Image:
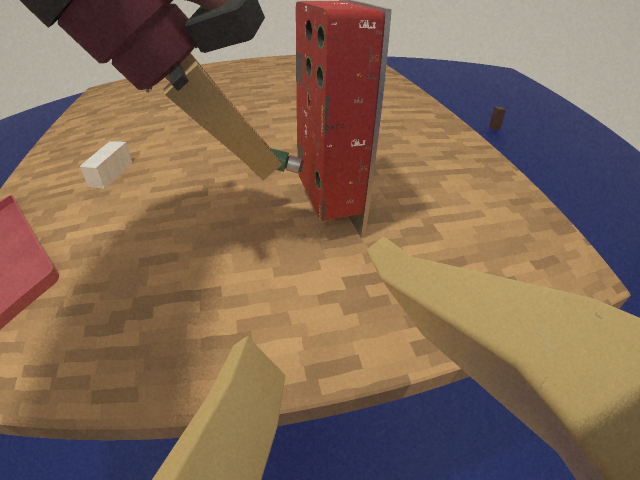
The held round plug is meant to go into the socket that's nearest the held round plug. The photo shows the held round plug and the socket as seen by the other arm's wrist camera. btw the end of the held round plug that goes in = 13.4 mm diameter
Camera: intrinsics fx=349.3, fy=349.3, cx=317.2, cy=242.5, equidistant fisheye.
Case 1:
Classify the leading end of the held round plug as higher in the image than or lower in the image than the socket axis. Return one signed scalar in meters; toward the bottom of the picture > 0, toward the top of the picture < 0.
-0.0127
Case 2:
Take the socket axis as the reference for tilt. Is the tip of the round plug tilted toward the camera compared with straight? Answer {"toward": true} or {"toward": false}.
{"toward": true}
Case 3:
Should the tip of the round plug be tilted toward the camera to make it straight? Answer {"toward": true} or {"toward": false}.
{"toward": false}
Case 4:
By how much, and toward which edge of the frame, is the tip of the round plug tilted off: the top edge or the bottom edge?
24° toward the bottom edge
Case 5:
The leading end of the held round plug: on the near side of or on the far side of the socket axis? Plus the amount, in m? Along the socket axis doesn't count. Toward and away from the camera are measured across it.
Unclear from this view: probably between 0.0050 m to the far side and 0.0190 m to the far side. A closer look or another angle would help.
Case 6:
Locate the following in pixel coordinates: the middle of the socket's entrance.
[317, 179]
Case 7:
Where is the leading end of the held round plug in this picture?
[302, 166]
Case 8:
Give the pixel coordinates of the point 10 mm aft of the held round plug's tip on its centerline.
[290, 163]
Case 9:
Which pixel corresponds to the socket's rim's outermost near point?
[320, 179]
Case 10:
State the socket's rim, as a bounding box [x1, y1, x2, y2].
[315, 171, 320, 188]
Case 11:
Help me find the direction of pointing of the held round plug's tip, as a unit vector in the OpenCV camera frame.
[0.96, 0.26, 0.06]
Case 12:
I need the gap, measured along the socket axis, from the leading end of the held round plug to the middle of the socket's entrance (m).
0.0090
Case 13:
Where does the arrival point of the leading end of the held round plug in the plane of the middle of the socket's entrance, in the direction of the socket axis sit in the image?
[312, 164]
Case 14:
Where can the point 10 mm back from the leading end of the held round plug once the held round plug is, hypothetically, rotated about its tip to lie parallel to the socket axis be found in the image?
[290, 168]
